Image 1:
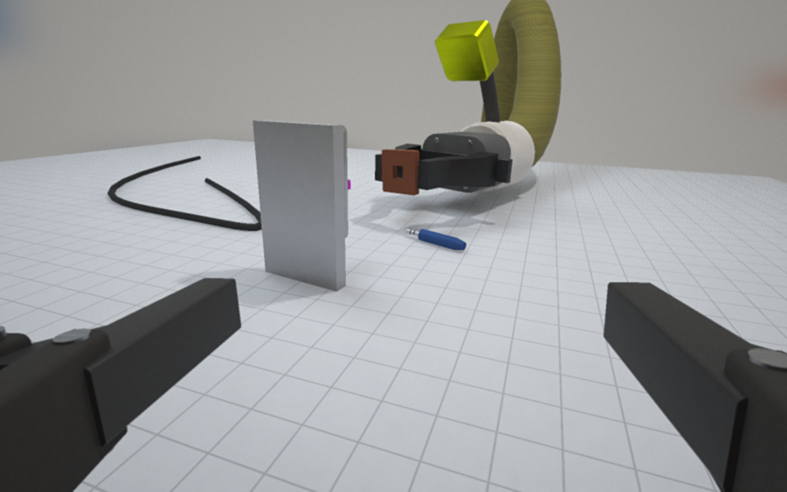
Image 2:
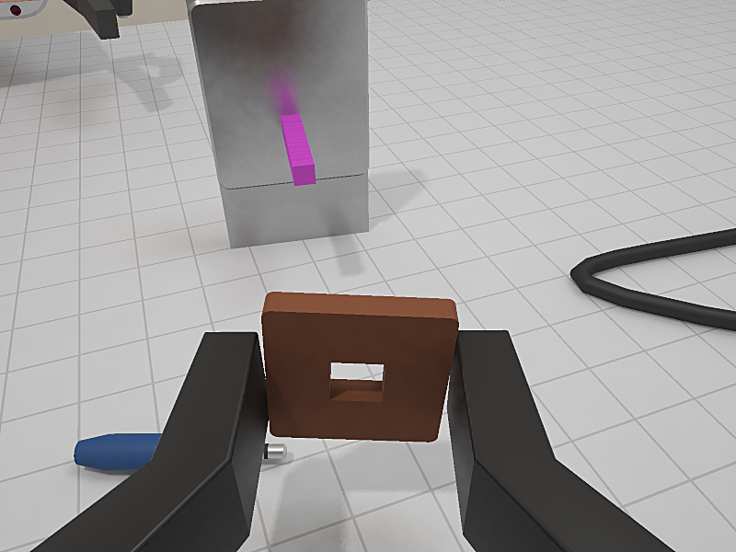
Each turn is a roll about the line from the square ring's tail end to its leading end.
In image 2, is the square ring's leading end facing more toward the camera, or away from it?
Away
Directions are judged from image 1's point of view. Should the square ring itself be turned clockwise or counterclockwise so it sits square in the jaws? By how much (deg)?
4° clockwise
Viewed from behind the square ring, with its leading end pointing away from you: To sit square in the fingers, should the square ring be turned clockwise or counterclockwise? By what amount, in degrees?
4° counterclockwise
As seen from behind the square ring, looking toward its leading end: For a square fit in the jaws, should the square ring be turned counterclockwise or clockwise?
Counterclockwise
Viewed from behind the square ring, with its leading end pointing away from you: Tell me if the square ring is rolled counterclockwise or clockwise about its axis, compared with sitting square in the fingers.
Clockwise
